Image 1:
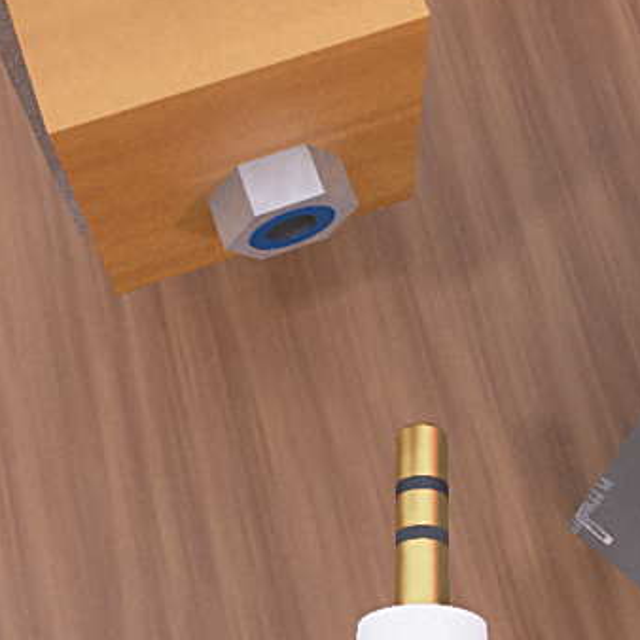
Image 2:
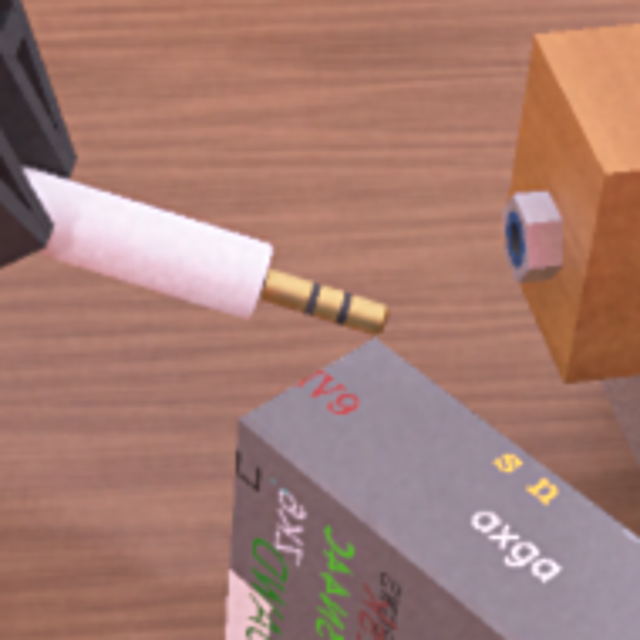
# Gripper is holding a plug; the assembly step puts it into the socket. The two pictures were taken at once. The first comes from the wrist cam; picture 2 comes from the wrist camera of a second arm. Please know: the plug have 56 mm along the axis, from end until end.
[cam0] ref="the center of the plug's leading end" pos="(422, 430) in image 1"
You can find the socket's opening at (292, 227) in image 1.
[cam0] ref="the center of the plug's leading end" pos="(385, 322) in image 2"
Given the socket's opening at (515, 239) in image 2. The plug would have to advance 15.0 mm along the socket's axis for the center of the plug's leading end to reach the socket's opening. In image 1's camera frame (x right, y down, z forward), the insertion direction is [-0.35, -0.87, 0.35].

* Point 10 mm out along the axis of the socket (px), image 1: (341, 360)
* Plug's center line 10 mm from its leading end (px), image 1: (422, 568)
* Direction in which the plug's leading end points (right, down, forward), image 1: [0.00, -0.81, 0.59]
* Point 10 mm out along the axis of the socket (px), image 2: (425, 249)
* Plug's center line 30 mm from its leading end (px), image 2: (115, 237)
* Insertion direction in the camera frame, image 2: [0.98, -0.12, 0.15]
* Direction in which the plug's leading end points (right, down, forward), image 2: [0.95, 0.30, 0.06]
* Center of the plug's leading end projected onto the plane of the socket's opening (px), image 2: (519, 306)
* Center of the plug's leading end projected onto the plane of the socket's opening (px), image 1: (349, 239)
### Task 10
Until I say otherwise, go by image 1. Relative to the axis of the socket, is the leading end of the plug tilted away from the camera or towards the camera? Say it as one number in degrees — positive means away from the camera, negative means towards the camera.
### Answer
16
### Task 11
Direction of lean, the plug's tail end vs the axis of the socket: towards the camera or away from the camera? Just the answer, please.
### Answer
Towards
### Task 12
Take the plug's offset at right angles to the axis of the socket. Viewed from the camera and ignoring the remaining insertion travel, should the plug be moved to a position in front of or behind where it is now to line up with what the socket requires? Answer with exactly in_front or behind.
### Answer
in_front
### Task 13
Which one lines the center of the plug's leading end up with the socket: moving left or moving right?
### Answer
Left
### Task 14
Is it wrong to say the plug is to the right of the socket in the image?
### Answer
No
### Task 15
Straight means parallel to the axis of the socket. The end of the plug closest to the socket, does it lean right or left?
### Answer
It leans right.
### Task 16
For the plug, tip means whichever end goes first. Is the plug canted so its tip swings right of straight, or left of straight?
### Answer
Right
